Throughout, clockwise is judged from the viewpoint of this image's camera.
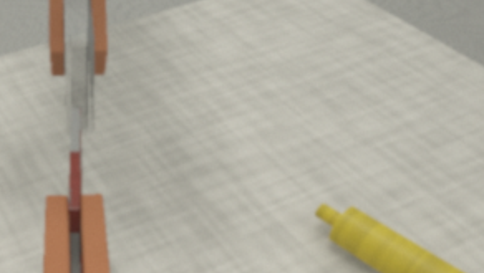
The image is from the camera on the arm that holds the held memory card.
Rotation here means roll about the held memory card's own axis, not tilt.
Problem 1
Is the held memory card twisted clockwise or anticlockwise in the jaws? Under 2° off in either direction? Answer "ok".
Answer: ok
